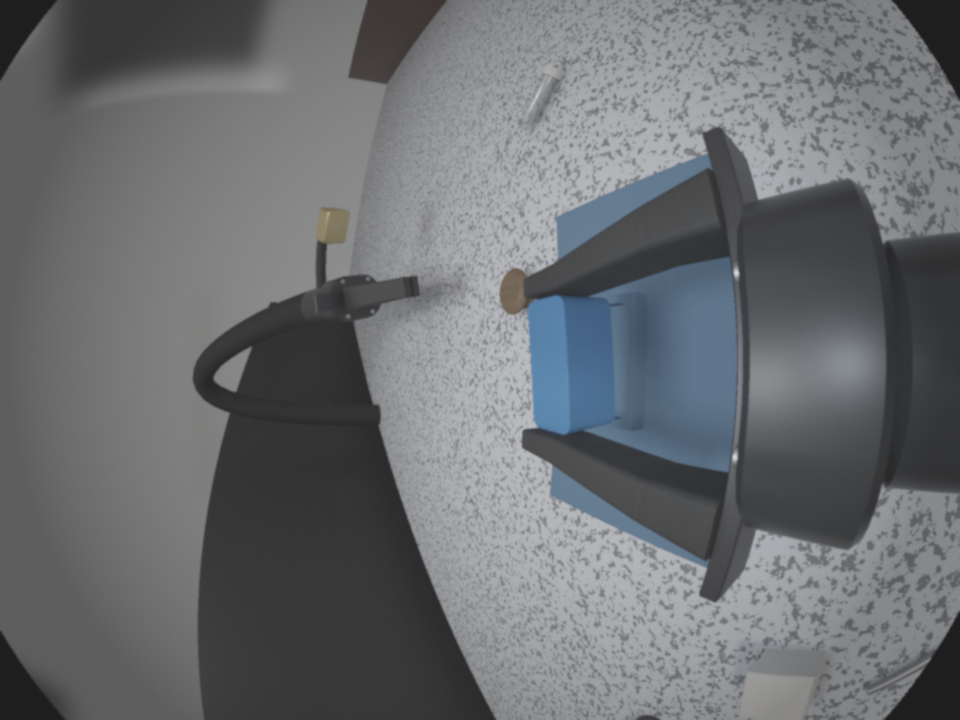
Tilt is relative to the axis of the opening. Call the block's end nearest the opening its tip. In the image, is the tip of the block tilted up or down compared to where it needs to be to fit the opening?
up
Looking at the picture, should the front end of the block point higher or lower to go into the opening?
lower
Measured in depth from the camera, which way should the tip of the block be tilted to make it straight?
Away from the camera
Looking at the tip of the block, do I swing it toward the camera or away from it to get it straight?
Away
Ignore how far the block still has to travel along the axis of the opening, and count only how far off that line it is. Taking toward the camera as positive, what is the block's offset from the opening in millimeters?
12.3 mm
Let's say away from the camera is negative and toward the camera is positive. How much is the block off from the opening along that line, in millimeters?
+12.3 mm
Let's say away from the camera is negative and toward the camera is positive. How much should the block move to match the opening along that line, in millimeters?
-12.3 mm
